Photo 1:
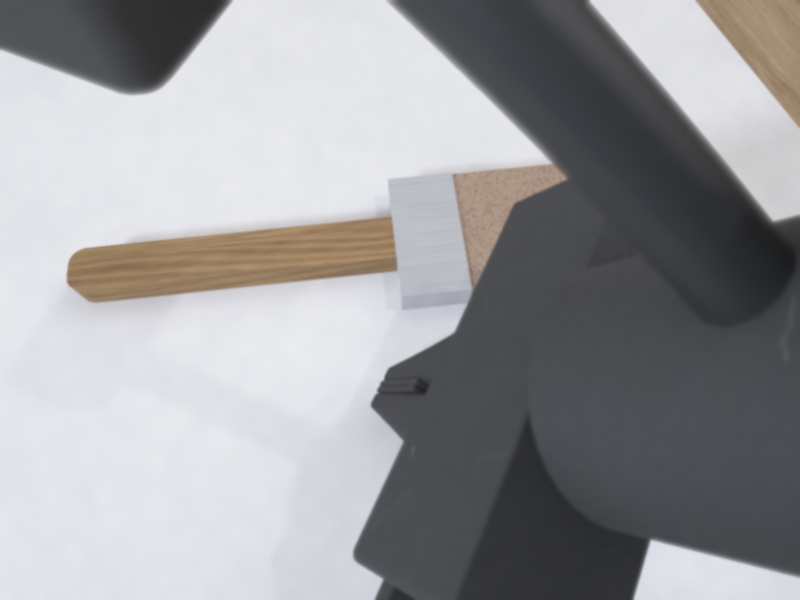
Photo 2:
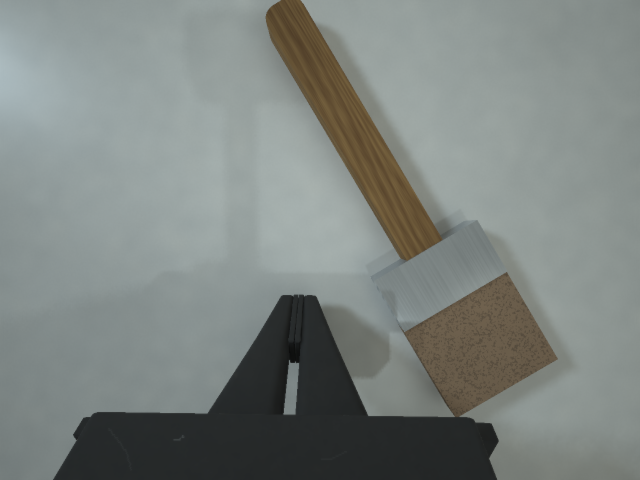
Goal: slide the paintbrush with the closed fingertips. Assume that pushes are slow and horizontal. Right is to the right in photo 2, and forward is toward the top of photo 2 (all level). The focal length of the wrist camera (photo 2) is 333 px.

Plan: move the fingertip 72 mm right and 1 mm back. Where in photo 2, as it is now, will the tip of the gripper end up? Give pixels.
[457, 306]

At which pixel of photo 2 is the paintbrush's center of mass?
[417, 242]

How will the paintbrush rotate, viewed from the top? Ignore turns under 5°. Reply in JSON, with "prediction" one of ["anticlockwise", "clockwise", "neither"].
{"prediction": "anticlockwise"}
